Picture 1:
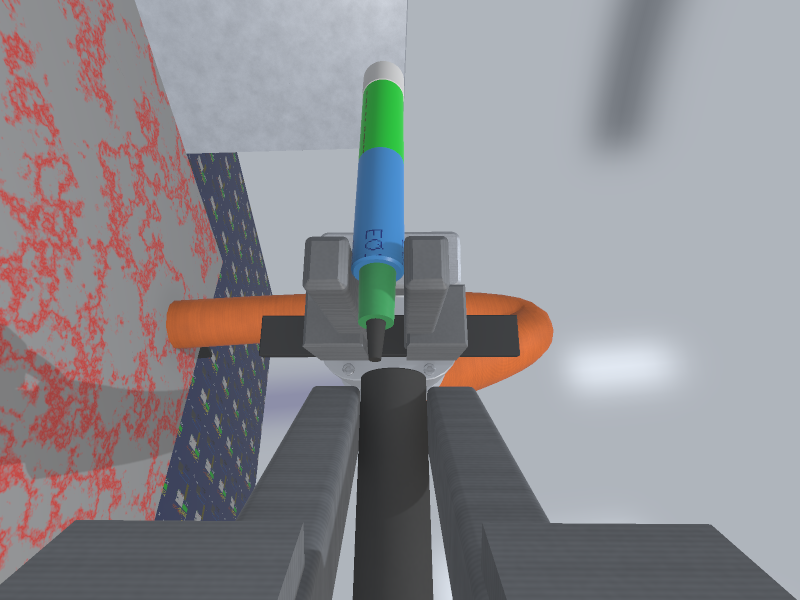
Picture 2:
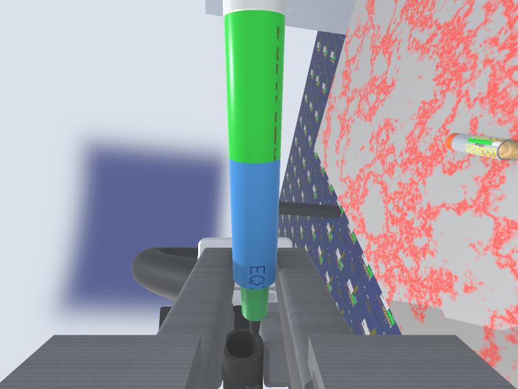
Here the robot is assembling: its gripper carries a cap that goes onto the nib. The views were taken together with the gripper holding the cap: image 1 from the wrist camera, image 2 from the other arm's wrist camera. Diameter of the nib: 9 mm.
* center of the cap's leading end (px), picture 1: (393, 377)
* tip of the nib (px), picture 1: (374, 359)
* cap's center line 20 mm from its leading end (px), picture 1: (393, 478)
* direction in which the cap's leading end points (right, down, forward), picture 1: [0.00, -0.89, 0.46]
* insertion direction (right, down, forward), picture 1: [0.01, -0.87, 0.50]
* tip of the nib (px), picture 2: (254, 332)
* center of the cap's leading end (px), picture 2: (242, 343)
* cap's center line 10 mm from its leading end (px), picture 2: (242, 366)
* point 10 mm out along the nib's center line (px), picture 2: (254, 354)
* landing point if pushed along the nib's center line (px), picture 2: (242, 336)
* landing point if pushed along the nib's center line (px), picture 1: (393, 362)
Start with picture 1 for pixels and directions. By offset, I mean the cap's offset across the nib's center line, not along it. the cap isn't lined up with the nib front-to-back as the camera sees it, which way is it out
back, away from the camera
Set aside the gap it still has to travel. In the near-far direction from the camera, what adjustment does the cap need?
Move it nearer the camera.
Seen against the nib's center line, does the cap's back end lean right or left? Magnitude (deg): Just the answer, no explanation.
0 degrees
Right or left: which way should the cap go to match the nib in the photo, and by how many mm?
Left, 4.1 mm
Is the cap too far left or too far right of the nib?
right
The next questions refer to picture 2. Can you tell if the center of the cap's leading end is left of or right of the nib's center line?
left
